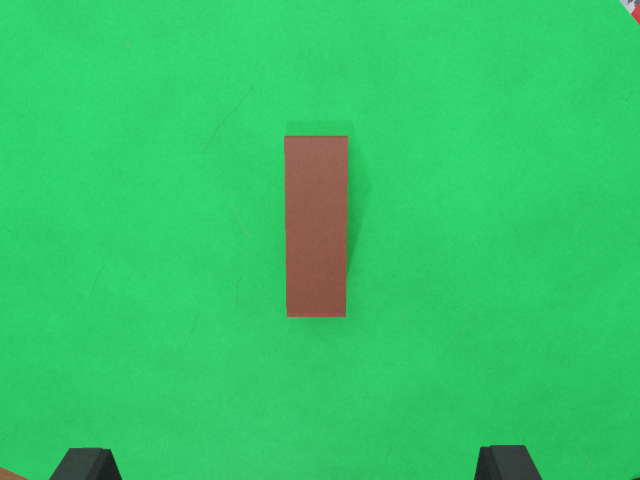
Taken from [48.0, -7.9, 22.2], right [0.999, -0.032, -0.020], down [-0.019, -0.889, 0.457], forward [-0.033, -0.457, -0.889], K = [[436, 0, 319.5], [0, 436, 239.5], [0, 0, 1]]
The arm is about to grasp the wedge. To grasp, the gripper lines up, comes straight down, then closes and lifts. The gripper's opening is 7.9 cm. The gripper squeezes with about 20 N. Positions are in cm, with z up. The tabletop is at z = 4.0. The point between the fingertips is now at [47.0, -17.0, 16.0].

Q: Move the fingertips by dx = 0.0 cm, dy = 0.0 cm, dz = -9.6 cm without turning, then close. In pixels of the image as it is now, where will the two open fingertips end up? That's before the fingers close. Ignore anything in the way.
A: [219, 260] and [407, 256]

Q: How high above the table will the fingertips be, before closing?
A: 2.4 cm

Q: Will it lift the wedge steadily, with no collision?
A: No
